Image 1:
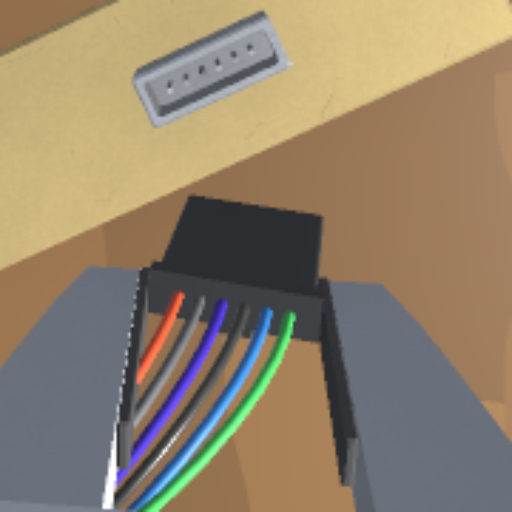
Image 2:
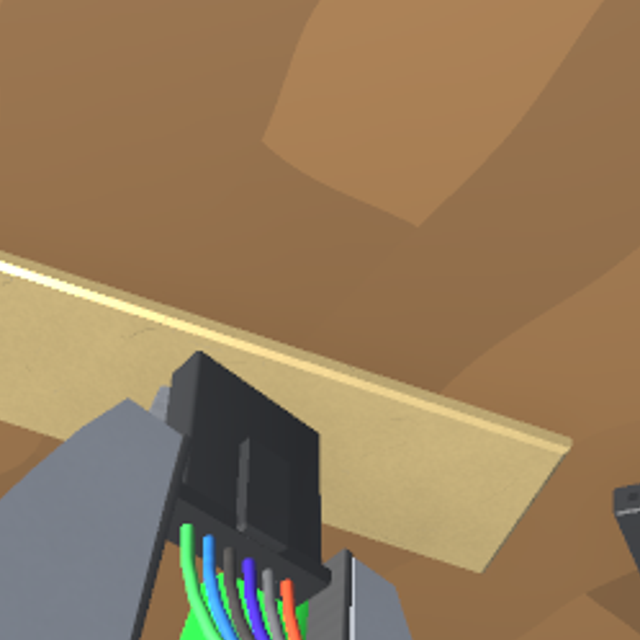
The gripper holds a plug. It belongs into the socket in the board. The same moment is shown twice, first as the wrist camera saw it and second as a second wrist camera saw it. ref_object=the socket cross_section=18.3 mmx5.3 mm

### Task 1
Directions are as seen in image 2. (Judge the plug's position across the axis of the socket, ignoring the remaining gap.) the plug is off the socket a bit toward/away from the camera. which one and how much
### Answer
toward, 20 mm
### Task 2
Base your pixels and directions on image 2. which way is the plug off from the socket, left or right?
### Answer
right
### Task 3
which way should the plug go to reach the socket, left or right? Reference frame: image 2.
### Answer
left
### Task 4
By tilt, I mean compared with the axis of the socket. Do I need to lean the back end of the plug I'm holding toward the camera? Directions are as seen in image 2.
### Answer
No.
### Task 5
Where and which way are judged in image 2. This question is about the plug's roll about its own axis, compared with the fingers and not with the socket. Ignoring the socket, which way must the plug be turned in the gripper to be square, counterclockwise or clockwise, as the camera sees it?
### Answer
It must be turned counterclockwise in the gripper.
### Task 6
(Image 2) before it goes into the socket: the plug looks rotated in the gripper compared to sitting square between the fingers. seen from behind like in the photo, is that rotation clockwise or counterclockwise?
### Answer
clockwise
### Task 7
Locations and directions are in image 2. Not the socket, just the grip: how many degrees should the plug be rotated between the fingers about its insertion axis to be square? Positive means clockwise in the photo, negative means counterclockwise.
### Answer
-2°
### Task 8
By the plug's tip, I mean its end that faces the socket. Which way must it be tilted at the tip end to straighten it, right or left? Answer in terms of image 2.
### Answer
right
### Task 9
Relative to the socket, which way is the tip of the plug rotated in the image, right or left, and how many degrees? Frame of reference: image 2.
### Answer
Left, 12 degrees
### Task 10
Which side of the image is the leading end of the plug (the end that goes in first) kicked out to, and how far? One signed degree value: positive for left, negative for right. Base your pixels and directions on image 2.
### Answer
12°
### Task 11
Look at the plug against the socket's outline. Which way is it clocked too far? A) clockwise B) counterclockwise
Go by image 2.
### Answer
A
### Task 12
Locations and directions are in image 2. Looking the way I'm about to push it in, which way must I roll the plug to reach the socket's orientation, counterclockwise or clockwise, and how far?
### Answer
Counterclockwise, 31°.
